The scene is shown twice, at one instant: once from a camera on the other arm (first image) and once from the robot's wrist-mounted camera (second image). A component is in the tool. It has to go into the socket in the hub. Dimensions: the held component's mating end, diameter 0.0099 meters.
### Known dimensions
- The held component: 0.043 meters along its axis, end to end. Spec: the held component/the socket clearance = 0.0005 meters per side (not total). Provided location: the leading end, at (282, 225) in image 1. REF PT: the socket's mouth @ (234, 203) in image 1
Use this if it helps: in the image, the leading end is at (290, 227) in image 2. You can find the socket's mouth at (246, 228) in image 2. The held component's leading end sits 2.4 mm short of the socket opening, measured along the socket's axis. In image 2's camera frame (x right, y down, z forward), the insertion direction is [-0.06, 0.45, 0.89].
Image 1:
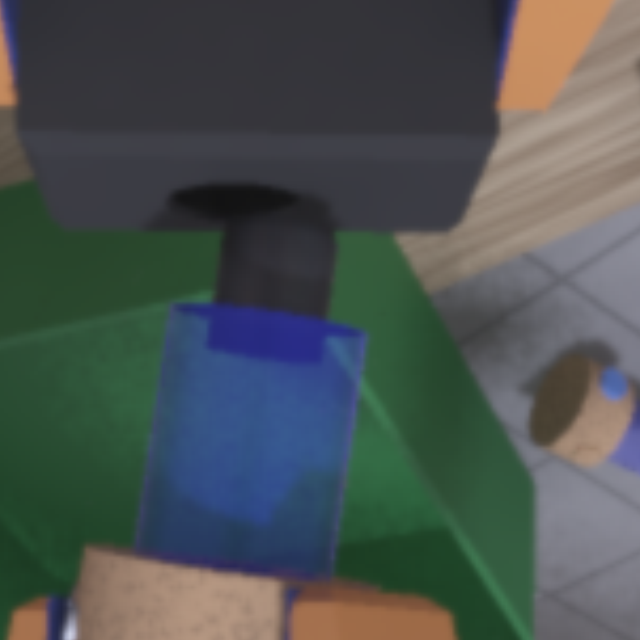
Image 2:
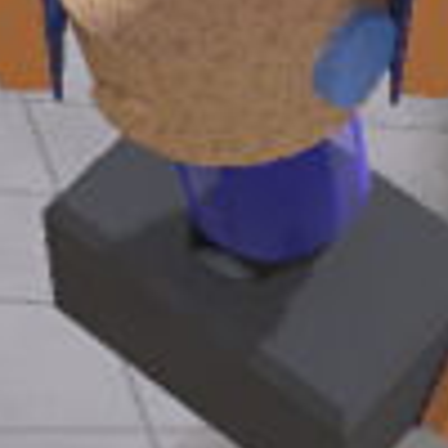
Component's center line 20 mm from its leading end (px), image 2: (258, 104)

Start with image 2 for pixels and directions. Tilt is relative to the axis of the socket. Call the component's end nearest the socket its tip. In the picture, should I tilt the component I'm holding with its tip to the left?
Yes

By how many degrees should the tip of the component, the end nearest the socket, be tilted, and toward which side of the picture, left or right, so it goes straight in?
10.6° to the left
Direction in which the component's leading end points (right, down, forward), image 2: [0.13, 0.44, 0.89]
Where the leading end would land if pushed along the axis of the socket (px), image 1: (282, 198)

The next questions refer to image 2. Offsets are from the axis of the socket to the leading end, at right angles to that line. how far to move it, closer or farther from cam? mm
farther, 1.1 mm

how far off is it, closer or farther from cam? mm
closer, 1.1 mm
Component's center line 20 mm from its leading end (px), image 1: (248, 458)
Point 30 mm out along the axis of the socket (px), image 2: (255, 32)

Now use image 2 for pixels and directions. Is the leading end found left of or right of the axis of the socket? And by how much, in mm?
4.3 mm right

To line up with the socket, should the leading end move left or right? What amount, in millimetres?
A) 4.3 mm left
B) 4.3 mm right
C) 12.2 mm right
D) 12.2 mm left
A
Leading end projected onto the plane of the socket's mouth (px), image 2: (289, 241)
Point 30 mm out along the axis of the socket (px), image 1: (232, 551)
